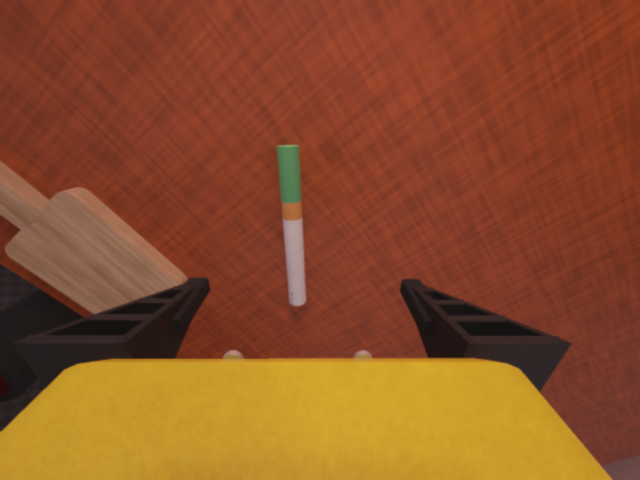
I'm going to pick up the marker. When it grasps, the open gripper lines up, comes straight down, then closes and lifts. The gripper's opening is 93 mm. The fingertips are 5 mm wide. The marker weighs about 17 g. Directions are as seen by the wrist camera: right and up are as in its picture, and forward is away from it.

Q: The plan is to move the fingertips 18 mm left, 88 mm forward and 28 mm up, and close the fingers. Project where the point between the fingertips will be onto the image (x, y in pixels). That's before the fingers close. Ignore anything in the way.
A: [291, 233]

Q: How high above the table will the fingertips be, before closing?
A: 5 mm

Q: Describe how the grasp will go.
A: It's held firmly, and lifts cleanly.

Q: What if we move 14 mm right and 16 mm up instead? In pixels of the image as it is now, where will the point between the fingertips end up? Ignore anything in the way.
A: [334, 251]

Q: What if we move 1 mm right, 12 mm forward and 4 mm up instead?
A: [309, 272]

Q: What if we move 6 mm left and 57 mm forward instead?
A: [301, 270]

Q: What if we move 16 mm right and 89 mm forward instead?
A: [331, 265]
